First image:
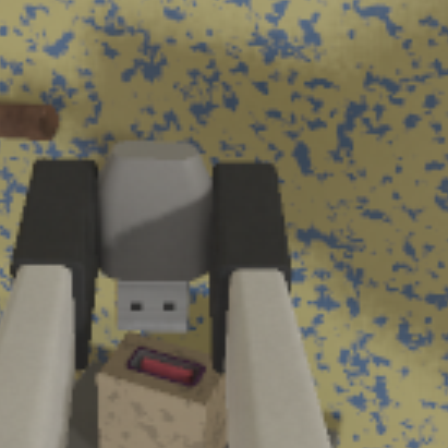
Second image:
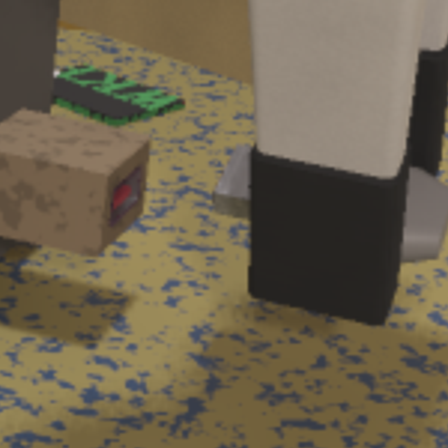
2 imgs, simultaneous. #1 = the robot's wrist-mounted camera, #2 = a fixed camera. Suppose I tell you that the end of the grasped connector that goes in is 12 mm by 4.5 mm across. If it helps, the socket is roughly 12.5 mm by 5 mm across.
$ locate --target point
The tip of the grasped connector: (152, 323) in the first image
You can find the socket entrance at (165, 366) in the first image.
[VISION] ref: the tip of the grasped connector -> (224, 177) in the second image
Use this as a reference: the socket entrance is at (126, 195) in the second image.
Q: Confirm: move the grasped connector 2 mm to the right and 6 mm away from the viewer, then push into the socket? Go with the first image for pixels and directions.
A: Not yet. Turn the grasped connector 22.5° clockwise, as seen from its rear end. Then make that move, and guide it straight in.
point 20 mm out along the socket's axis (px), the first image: (167, 282)
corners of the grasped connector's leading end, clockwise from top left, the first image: (117, 314), (187, 315), (187, 332), (116, 331)
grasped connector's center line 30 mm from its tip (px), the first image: (154, 175)
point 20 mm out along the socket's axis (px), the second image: (247, 221)
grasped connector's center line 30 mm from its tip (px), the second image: (416, 218)
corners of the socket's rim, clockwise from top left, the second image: (114, 192), (140, 168), (137, 197), (111, 222)
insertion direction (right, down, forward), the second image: [-0.94, -0.21, 0.28]
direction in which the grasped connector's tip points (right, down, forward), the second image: [-0.94, -0.21, 0.28]
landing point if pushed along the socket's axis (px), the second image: (129, 157)
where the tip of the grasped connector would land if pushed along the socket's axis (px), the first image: (151, 388)

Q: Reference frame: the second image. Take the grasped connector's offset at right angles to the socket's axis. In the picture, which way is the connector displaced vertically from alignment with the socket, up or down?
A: Up

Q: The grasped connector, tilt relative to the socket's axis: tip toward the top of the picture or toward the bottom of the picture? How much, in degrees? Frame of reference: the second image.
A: 0.0°
